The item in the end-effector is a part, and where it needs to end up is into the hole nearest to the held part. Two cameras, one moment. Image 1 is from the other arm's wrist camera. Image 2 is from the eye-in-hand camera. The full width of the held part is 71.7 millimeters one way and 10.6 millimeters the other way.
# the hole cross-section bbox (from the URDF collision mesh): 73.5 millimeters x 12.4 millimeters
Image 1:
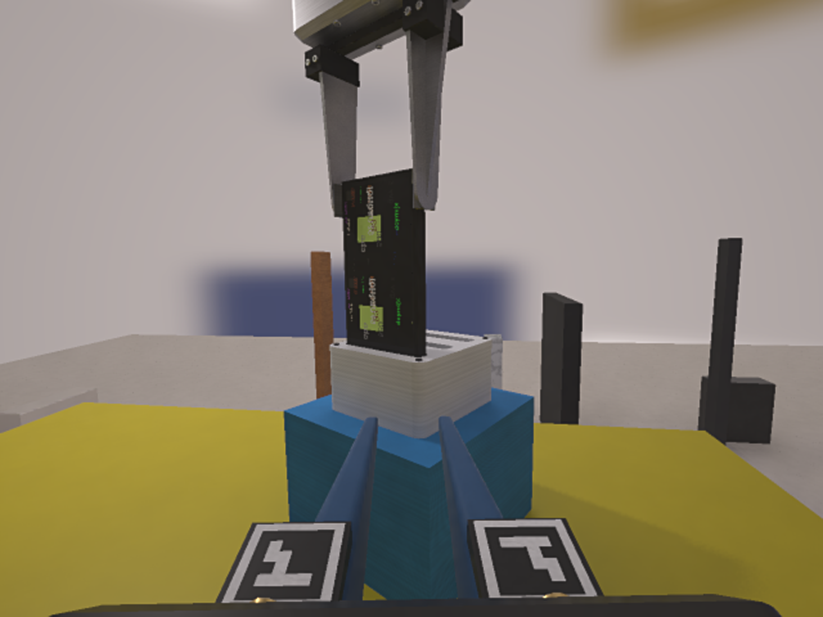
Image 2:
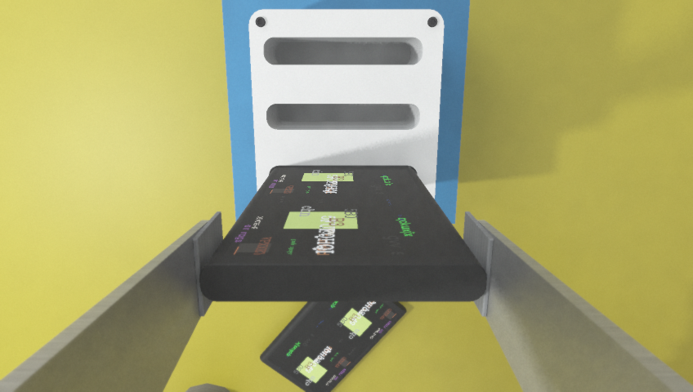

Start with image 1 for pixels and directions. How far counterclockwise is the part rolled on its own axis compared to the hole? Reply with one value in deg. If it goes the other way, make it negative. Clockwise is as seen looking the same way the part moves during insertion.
0.0

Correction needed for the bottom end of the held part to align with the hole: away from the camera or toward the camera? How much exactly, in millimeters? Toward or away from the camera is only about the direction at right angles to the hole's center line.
0.0 mm

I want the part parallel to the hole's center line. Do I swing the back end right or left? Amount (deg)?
0.0°
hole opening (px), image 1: (384, 348)
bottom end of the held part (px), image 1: (383, 348)
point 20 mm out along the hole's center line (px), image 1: (383, 320)
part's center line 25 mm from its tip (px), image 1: (383, 313)
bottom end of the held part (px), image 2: (343, 177)
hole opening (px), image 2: (343, 177)
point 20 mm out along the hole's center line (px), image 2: (343, 187)
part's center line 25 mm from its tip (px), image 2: (343, 190)
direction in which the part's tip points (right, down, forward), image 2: [0.00, -0.26, 0.96]
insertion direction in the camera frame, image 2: [0.00, -0.26, 0.96]
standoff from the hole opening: 0.1 mm
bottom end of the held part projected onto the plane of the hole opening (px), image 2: (343, 177)
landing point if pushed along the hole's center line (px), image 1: (384, 348)
